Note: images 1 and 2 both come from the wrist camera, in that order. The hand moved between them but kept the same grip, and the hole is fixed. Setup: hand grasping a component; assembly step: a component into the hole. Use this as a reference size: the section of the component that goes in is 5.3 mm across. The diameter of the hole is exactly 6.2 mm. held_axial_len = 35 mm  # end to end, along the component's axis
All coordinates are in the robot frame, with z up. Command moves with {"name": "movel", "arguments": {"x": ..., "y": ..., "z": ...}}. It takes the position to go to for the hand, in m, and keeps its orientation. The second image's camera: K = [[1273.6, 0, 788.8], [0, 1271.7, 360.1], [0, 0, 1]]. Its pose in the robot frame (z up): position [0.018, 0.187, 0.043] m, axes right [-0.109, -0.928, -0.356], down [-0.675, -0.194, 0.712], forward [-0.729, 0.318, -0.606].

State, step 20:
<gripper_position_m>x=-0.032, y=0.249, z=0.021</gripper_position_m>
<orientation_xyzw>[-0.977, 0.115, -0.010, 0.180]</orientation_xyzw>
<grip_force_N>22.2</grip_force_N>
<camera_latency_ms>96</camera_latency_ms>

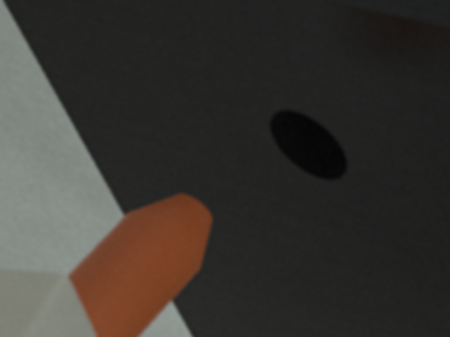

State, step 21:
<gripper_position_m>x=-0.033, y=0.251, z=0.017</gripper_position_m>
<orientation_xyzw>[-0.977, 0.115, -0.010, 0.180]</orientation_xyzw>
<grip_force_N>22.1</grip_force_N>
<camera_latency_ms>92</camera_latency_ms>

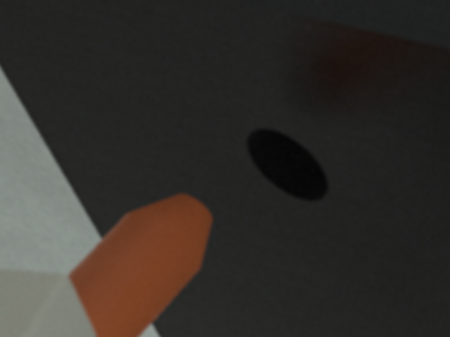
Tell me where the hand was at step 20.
x=-0.032, y=0.249, z=0.021
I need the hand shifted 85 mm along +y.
{"name": "movel", "arguments": {"x": -0.033, "y": 0.336, "z": 0.017}}
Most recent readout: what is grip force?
22.1 N
